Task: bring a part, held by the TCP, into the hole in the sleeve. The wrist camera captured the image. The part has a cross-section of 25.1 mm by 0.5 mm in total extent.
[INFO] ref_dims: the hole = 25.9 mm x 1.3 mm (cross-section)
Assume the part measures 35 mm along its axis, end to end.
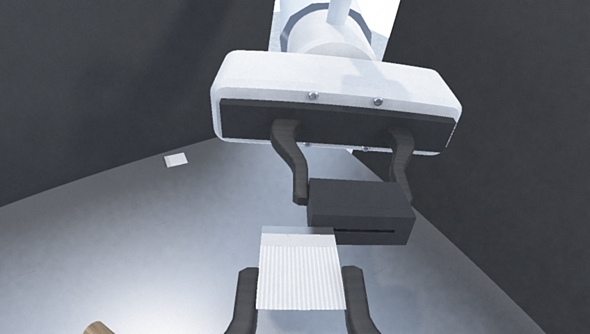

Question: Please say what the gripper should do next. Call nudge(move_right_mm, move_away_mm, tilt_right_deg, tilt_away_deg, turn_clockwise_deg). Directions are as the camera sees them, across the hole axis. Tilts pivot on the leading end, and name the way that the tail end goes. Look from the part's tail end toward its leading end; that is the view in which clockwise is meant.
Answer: nudge(23.0, 7.1, -1, 0, 1)
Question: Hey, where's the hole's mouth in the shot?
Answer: [362, 231]
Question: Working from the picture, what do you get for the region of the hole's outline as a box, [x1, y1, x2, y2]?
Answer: [328, 229, 396, 233]
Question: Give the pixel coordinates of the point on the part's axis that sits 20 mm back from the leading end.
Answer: [299, 269]
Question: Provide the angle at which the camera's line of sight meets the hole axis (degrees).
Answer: 44
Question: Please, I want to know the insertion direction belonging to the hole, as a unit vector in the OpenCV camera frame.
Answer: [-0.01, -0.50, 0.86]
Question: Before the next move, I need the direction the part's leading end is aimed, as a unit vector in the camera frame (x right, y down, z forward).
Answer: [-0.03, -0.51, 0.86]
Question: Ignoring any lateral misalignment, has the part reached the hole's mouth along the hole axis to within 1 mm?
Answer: Yes
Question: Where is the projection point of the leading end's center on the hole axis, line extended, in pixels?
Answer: [363, 232]
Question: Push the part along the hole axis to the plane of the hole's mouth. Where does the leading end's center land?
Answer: [297, 226]
